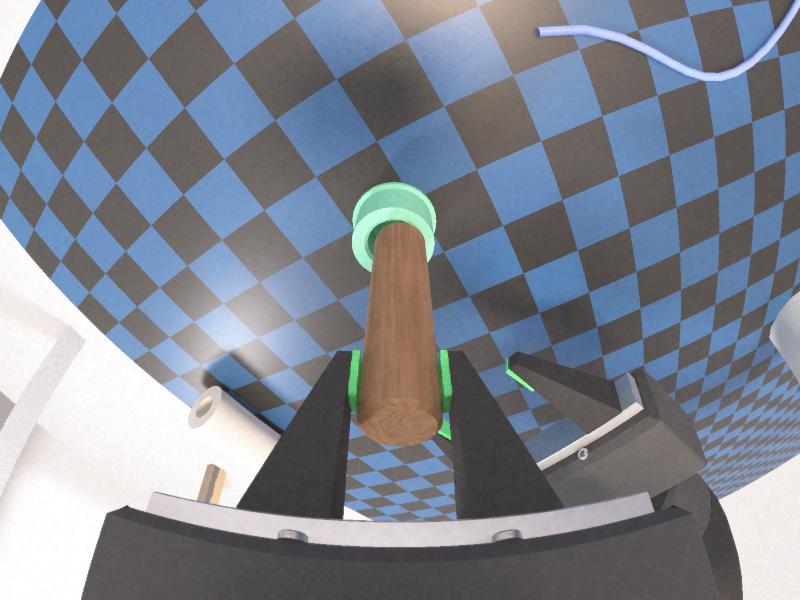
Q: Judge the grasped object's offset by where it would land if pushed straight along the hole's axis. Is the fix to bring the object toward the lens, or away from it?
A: Away from the lens, 2.2 mm.

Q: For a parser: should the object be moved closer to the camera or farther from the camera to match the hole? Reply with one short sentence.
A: It should be moved farther from the camera.

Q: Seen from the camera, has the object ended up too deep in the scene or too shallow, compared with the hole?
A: Too shallow

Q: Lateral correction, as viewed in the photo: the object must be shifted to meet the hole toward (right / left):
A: Left
